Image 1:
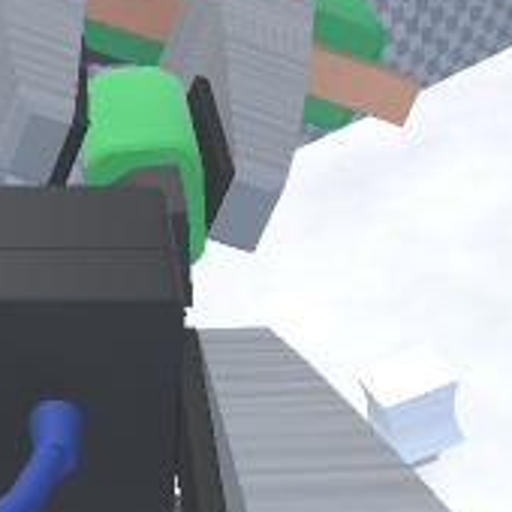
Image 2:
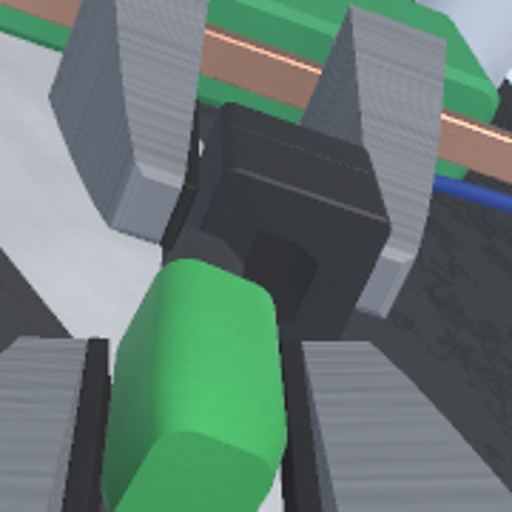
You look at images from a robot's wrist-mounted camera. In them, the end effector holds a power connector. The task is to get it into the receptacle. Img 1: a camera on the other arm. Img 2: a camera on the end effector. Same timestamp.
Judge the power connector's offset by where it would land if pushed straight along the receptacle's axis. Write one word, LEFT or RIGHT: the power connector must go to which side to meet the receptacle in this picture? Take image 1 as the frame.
LEFT
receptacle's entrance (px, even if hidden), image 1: [56, 295]
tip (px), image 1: [153, 263]
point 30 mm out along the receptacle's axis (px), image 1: [57, 180]
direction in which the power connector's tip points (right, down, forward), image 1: [-0.03, 0.33, -0.94]
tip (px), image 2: [195, 277]
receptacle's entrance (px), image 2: [272, 283]
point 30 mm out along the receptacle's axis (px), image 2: [286, 415]
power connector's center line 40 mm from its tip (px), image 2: [192, 474]
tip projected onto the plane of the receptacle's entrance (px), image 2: [195, 253]
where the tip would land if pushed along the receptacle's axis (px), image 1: [156, 291]
